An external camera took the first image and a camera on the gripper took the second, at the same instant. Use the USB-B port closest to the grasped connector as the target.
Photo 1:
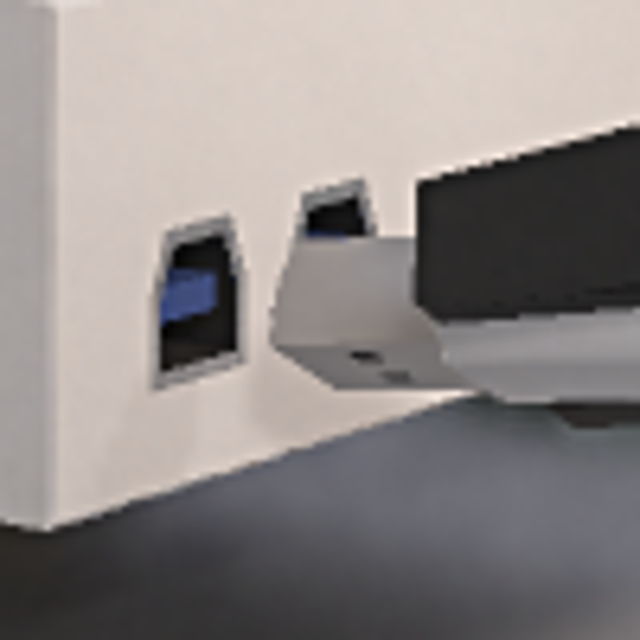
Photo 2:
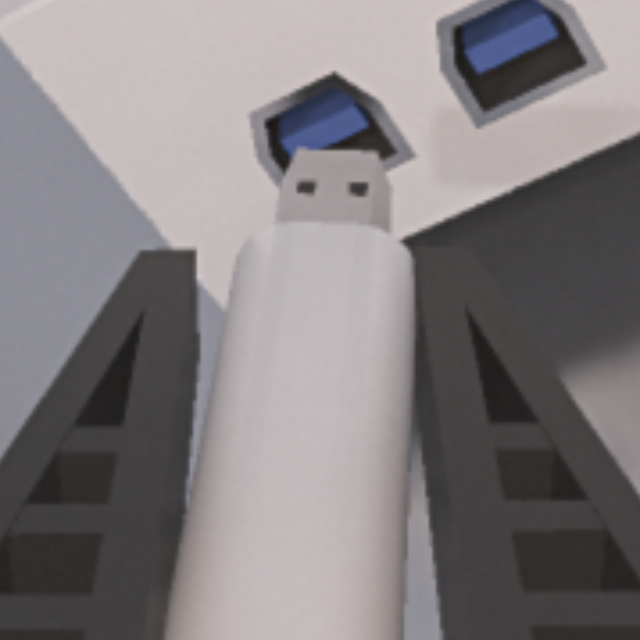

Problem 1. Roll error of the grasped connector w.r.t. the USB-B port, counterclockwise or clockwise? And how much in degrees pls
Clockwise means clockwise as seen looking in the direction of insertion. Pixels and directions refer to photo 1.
Clockwise, 30°

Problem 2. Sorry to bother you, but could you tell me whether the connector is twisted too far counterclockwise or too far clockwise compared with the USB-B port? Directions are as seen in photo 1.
Clockwise
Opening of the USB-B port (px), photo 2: (324, 140)
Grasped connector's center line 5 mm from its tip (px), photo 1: (380, 310)
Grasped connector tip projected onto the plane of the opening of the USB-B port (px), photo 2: (334, 134)
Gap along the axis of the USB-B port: 7 mm
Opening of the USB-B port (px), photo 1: (197, 300)
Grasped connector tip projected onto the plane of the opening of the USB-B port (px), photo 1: (206, 297)
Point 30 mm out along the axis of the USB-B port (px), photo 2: (330, 421)
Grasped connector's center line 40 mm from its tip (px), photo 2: (293, 561)
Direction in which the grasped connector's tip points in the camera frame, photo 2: [0.08, -0.58, 0.81]
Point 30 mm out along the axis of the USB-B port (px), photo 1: (638, 368)
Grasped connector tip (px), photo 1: (309, 312)

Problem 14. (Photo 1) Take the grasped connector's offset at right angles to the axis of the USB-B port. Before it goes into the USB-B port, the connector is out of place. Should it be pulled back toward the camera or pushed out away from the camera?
Pulled back

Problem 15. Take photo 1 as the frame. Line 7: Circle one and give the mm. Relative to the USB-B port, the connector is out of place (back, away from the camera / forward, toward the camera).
Back, away from the camera, 1 mm
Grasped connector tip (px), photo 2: (336, 193)

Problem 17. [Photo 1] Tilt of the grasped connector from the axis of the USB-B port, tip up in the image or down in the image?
Down

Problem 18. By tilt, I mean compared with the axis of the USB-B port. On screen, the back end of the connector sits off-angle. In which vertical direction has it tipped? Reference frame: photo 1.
Up

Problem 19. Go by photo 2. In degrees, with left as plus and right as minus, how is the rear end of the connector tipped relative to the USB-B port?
+4°

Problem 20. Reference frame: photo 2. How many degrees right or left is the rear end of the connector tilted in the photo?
4° left.
